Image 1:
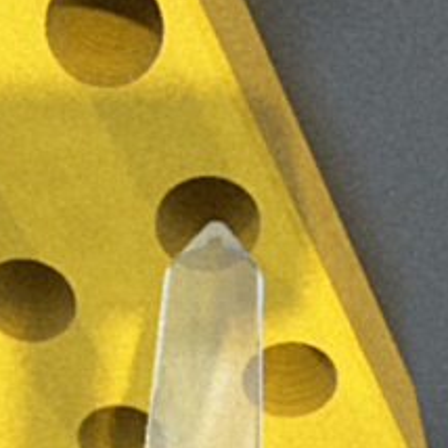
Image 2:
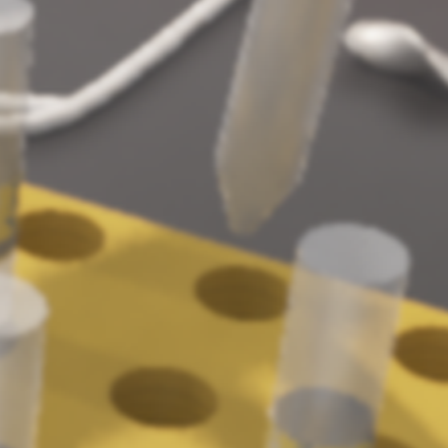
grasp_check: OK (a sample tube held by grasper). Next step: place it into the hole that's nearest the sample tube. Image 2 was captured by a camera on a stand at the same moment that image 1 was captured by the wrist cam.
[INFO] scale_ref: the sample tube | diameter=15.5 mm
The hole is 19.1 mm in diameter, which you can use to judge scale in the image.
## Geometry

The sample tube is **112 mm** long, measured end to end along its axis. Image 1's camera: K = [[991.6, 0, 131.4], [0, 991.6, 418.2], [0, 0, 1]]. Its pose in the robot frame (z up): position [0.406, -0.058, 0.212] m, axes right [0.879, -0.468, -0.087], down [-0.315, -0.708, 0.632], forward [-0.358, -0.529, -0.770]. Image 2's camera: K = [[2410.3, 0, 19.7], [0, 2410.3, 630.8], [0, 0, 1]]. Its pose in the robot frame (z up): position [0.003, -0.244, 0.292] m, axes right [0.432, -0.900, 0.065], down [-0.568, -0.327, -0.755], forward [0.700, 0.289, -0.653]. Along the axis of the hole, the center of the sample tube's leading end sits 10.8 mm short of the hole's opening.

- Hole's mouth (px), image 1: (207, 225)
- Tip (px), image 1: (216, 231)
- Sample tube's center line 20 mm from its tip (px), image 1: (211, 310)
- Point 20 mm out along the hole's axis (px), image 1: (204, 284)
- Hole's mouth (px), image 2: (244, 293)
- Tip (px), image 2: (241, 228)
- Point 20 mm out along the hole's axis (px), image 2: (259, 198)
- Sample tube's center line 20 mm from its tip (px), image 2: (265, 138)
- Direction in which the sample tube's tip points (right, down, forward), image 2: [-0.14, 0.66, 0.73]
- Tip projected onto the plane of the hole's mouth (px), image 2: (234, 278)
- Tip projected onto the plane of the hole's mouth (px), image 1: (217, 201)

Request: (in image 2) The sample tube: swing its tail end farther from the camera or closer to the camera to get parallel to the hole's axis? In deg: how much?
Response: 6 degrees farther

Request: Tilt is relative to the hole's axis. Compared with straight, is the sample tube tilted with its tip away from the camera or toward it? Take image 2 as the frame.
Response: It's tilted with its tip away from the camera.

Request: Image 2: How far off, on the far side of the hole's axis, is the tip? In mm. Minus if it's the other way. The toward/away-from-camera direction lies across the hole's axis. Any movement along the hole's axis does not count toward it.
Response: 4.5

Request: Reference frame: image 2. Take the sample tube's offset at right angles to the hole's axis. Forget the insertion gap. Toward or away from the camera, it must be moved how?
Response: Toward the camera

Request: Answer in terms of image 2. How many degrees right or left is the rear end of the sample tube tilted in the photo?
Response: 6° right.

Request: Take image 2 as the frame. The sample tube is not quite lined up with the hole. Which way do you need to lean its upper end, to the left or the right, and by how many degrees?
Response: To the left, 6°
